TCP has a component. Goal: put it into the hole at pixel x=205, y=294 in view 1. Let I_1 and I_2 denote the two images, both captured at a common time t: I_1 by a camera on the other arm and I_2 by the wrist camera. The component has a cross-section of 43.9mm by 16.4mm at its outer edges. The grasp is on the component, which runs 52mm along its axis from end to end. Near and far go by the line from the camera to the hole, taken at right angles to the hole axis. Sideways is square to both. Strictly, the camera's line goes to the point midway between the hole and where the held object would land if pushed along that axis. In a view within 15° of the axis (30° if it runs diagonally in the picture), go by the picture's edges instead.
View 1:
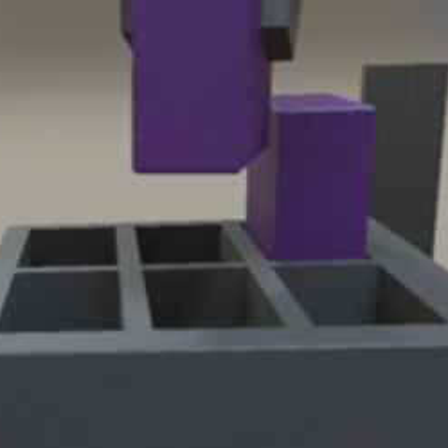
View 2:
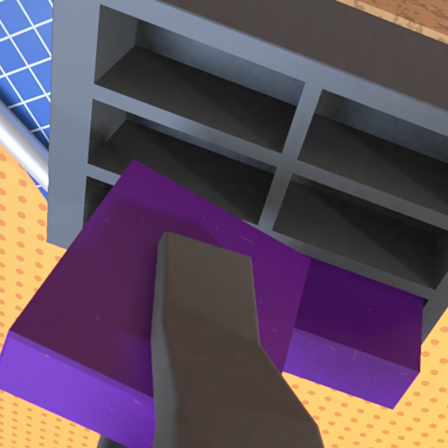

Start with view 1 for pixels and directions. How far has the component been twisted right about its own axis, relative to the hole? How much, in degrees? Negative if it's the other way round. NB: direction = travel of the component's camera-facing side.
-13
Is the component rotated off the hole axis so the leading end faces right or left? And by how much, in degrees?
left, 1°
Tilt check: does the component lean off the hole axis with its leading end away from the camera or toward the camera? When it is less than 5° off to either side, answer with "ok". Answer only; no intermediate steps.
ok
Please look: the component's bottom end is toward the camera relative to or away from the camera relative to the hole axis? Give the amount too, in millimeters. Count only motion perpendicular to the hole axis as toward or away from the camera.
away, 14 mm
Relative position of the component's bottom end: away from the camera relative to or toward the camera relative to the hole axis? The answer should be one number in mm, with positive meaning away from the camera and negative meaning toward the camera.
+14
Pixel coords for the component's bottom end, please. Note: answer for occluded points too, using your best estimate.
[206, 161]
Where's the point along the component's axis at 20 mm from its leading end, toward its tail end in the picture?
[209, 30]
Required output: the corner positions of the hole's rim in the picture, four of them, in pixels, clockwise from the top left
[141, 269], [248, 266], [286, 327], [152, 330]
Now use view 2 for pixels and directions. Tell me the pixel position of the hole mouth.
[179, 165]
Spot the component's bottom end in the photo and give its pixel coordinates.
[211, 232]
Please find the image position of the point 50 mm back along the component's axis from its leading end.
[127, 412]
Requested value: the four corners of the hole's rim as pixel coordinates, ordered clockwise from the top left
[92, 98], [277, 167], [257, 225], [87, 163]
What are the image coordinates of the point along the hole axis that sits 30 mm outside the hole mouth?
[133, 236]
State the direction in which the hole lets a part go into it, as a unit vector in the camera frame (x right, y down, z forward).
[0.18, -0.64, 0.75]
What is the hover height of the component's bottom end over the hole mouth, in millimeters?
19 mm
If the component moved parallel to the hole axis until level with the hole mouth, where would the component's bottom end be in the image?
[233, 188]
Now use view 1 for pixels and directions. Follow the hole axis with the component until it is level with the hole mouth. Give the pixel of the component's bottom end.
[204, 277]
